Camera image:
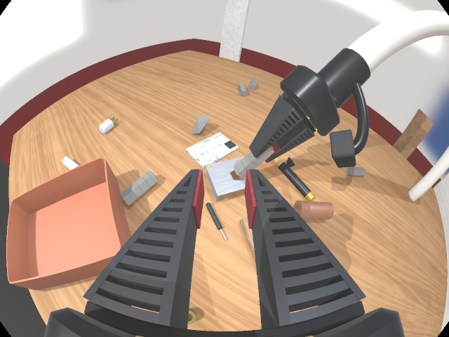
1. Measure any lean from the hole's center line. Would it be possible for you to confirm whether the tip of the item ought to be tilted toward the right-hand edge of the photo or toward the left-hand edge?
It ought to be tilted toward the right-hand edge.
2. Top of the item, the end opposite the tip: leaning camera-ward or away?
Away
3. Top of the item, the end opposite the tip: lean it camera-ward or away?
Camera-ward
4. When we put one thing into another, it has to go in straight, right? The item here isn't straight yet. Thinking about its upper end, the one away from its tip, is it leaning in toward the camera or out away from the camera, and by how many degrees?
Out away from the camera, 21 degrees.
